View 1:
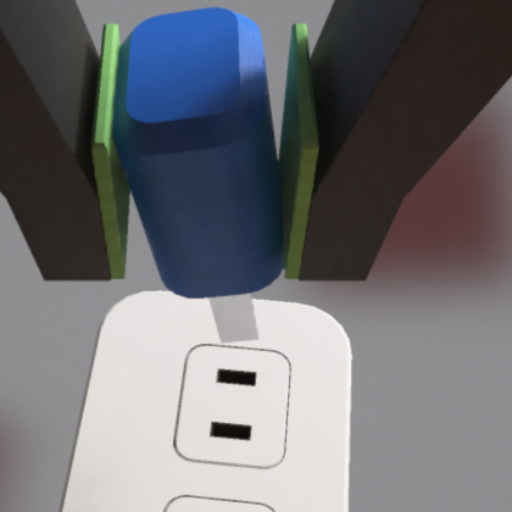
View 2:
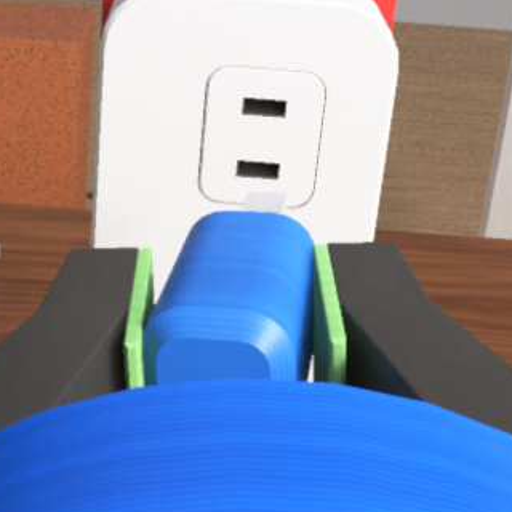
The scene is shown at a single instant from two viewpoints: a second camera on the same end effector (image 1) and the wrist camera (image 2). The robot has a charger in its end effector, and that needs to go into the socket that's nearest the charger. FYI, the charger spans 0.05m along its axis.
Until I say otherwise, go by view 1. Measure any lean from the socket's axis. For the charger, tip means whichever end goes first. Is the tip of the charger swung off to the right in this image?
Yes.
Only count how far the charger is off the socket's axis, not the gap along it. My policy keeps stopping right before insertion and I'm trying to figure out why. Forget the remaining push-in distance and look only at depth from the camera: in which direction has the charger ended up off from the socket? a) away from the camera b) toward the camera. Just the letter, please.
b
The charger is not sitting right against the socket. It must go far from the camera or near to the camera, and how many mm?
Far from the camera, by 2 mm.
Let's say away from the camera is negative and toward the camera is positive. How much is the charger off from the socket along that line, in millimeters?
+2 mm
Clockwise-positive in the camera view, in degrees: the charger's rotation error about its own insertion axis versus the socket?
-6°
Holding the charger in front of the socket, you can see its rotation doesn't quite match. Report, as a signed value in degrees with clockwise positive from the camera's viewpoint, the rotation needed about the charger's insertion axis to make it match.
+6 degrees
